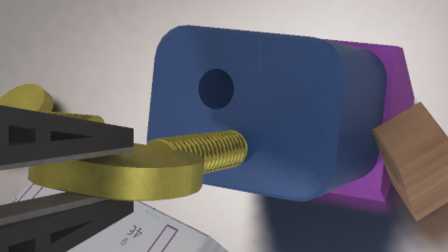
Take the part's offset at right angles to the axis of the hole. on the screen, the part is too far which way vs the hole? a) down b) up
a
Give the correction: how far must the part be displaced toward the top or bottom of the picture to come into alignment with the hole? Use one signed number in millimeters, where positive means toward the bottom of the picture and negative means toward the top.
-16.4 mm
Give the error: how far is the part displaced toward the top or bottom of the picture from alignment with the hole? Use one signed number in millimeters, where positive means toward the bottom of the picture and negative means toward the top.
+16.4 mm
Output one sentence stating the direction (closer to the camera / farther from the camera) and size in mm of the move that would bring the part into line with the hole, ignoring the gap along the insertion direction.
Move it 5.0 mm farther from the camera.
